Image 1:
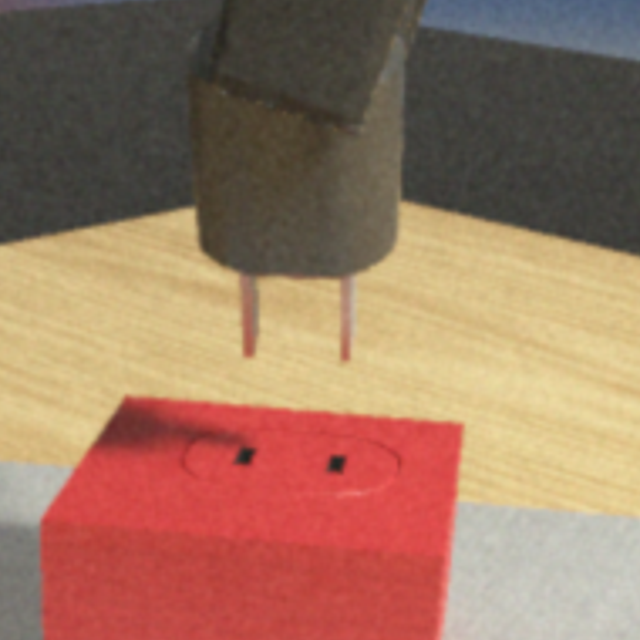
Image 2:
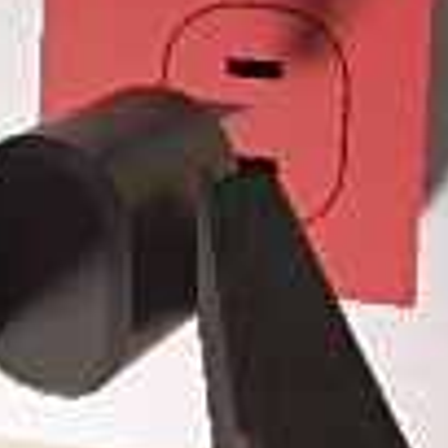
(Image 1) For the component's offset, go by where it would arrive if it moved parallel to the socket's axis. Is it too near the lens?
Yes

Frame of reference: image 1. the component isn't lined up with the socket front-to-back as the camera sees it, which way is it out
forward, toward the camera

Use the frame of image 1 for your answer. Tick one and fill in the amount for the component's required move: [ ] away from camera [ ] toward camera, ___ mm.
Away from camera, 1.5 mm

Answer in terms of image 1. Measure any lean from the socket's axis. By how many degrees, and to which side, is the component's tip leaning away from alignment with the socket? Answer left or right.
3 degrees, right

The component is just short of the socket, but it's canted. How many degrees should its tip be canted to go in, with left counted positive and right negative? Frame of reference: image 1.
+3°

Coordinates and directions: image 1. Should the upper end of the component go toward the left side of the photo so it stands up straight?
No

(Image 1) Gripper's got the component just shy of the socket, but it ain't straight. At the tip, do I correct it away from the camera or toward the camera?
Toward
